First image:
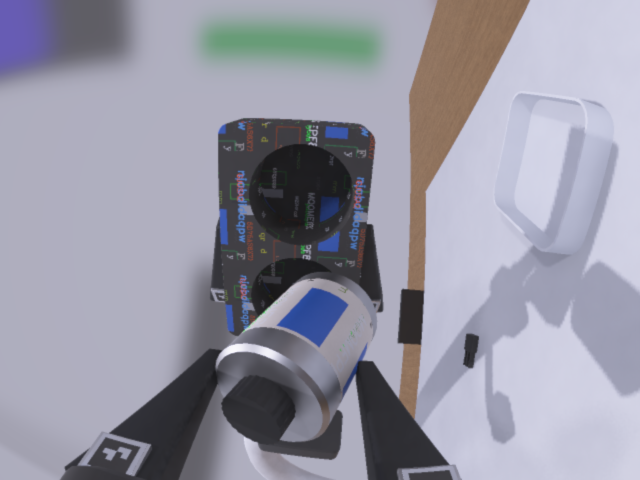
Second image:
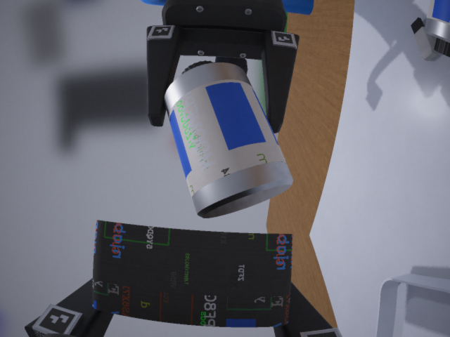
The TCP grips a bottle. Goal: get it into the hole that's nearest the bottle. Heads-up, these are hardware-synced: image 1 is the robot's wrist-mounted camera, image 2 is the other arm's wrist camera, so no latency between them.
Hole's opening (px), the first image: (297, 299)
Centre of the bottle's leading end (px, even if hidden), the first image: (331, 313)
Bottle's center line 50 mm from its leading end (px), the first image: (288, 371)
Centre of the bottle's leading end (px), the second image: (247, 202)
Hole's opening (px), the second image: (205, 232)
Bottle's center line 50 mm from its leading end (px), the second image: (215, 116)
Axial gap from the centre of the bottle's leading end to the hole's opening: 15 mm
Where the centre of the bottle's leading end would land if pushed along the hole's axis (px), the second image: (246, 234)
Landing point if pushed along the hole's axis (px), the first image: (331, 298)
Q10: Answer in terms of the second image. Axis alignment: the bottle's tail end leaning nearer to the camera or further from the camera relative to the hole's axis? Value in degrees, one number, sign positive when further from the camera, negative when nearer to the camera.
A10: 1
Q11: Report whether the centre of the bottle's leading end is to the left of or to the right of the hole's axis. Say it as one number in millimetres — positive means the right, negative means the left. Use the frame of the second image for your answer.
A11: 19
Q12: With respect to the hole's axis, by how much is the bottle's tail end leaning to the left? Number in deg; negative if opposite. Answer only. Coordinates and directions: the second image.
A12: 22
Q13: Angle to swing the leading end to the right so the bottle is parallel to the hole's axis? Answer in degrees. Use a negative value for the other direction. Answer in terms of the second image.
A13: -22
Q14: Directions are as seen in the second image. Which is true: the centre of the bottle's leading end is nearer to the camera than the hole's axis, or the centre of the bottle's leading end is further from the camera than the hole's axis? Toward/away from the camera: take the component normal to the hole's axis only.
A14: Further
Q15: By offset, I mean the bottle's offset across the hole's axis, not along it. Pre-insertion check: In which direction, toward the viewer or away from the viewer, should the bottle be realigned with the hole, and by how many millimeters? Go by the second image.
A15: Toward the viewer, 3 mm
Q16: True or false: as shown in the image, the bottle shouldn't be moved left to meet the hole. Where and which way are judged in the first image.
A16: False
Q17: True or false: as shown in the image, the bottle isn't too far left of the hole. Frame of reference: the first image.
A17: True
